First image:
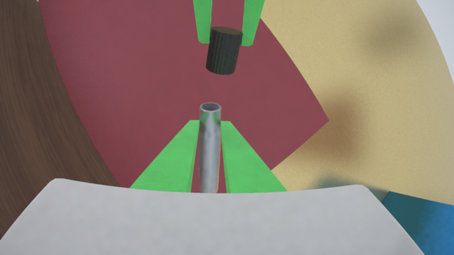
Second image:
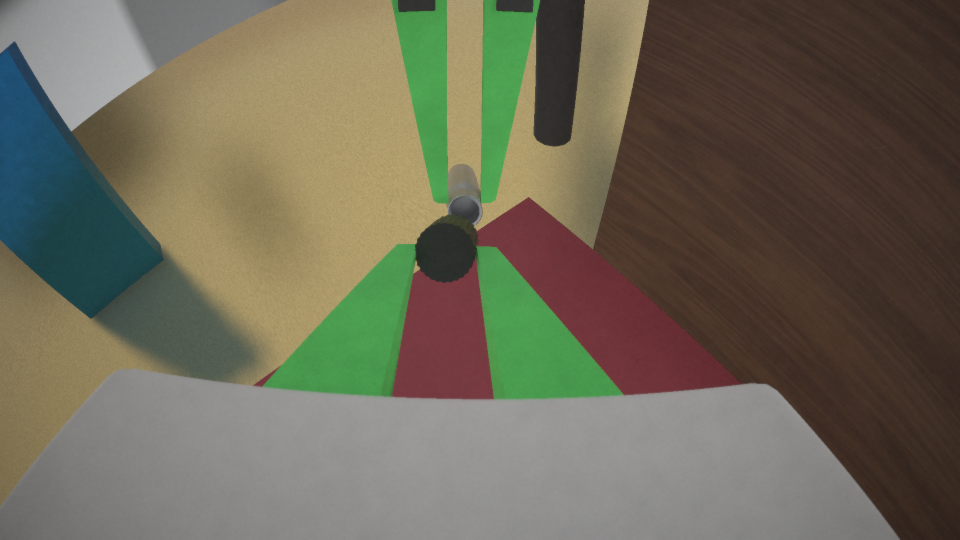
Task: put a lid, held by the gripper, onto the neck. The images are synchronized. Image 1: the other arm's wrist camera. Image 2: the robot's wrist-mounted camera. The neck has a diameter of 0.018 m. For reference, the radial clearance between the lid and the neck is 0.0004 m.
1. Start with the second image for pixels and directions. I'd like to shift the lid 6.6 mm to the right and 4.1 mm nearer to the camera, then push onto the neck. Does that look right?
Not yet. Tilt the lid's tail end 5.3° to the right and 9.9° further from the camera, pivoting on its leading end. Then make that move, and guide it straight on.
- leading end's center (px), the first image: (220, 68)
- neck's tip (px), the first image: (210, 106)
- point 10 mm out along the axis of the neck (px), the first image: (210, 95)
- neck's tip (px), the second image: (465, 212)
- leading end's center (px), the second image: (452, 239)
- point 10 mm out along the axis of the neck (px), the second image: (465, 217)
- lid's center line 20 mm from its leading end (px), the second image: (447, 247)
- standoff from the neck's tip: 31.4 mm
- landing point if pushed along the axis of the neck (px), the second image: (452, 220)
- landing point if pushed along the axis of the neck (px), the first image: (218, 104)
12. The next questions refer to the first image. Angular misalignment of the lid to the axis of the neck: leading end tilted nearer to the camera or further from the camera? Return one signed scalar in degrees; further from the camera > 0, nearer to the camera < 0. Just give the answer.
9.5
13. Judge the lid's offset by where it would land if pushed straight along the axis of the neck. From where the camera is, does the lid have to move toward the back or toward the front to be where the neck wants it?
front
